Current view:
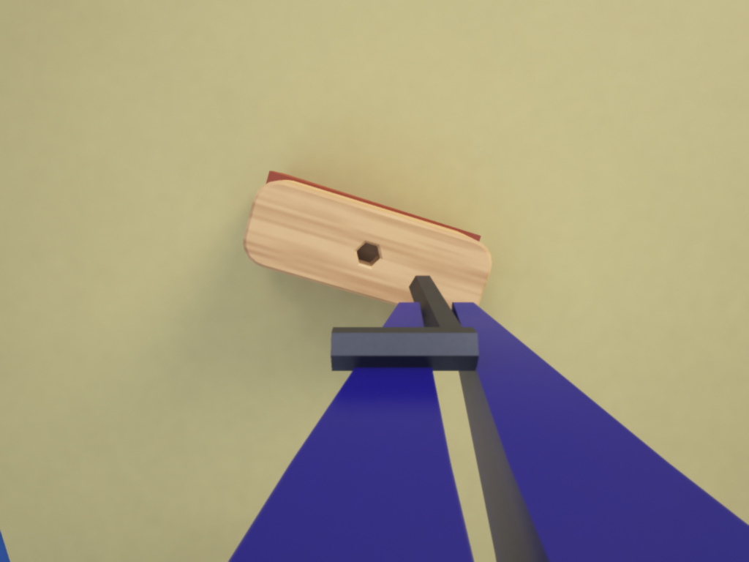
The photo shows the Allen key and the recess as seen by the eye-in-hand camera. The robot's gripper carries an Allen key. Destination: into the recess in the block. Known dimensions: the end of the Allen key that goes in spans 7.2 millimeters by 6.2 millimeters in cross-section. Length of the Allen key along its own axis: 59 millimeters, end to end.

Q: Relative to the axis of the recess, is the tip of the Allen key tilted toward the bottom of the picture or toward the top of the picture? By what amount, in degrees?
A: 1° down
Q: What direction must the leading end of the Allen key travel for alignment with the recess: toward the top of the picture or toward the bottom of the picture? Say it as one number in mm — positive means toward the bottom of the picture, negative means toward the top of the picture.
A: -5
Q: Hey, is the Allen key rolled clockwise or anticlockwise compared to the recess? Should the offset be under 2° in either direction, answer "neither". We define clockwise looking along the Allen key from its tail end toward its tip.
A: anticlockwise
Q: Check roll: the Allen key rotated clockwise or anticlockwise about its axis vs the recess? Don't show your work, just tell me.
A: anticlockwise
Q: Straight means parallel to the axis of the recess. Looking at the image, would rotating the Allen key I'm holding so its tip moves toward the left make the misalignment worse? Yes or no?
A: No
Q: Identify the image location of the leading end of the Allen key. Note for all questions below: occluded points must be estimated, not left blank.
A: [422, 286]
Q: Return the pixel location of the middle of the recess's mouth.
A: [368, 255]
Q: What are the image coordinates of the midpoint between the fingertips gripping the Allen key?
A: [434, 314]
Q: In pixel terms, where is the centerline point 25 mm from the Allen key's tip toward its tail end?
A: [432, 307]
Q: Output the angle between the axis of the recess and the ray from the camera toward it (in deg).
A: 9
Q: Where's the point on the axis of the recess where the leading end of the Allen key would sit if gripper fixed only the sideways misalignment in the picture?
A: [373, 268]
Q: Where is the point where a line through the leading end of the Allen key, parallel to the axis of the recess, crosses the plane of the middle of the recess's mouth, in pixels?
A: [410, 270]
